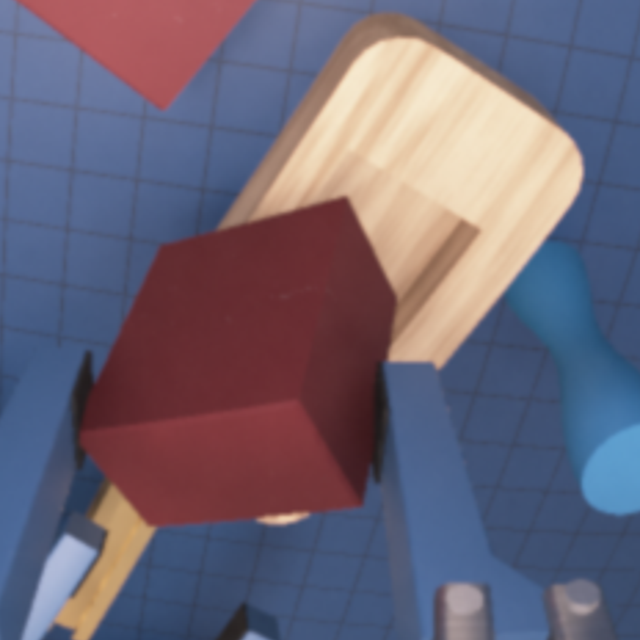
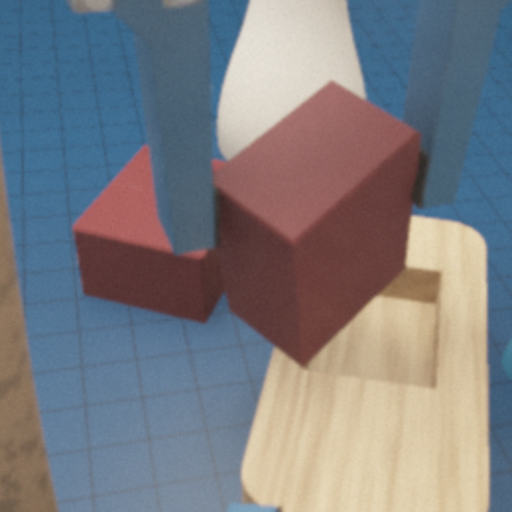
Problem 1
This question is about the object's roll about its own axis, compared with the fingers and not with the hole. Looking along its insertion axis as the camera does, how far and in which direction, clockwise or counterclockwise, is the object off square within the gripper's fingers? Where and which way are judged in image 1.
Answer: It's 27.2° counterclockwise off square in the fingers.
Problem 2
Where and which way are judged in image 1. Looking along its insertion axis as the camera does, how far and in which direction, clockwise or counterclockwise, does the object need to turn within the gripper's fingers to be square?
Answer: It needs to turn 27.2° clockwise in the fingers.
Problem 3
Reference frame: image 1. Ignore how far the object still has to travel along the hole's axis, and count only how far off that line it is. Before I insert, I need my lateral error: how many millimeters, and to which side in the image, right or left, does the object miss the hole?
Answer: 14.8 mm, left
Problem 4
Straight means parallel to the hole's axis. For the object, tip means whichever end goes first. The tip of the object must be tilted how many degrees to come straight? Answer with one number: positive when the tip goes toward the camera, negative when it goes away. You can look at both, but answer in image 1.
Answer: -11.9°
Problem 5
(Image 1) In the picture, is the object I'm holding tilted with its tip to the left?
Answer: No
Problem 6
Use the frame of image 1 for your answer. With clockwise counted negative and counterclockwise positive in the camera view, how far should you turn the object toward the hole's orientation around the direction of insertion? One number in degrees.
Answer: +33.6°
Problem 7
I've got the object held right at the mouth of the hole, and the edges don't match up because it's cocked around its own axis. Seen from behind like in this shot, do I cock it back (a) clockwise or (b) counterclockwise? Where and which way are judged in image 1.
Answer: b
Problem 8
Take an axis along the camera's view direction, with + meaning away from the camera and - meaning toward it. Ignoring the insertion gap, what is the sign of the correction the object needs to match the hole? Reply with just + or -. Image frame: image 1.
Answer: +
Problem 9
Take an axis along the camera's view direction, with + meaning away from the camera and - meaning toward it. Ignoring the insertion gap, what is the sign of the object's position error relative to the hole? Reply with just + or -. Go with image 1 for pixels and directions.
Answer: -
